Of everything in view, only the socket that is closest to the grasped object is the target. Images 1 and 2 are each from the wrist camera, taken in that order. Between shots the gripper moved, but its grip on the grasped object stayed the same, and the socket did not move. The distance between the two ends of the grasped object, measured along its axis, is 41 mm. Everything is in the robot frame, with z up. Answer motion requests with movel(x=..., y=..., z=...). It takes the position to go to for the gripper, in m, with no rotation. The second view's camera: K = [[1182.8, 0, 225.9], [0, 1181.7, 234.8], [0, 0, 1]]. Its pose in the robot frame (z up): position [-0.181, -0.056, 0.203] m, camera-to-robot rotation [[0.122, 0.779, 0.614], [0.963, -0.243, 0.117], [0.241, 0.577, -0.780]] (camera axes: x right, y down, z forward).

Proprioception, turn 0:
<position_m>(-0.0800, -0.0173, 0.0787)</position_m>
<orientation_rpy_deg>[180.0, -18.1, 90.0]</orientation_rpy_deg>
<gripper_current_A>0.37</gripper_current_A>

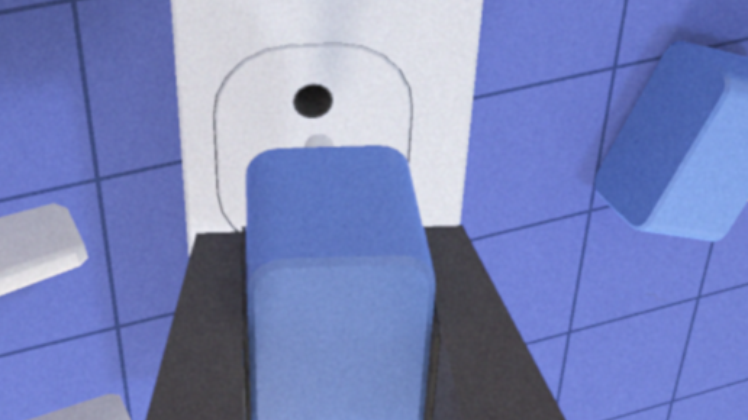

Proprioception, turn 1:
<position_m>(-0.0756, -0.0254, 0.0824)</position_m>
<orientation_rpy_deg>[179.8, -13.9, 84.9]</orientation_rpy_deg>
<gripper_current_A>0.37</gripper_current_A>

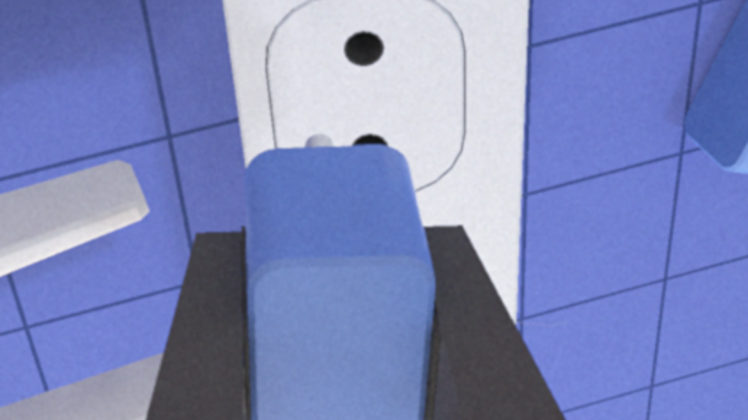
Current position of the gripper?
(-0.0756, -0.0254, 0.0824)
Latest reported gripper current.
0.37 A
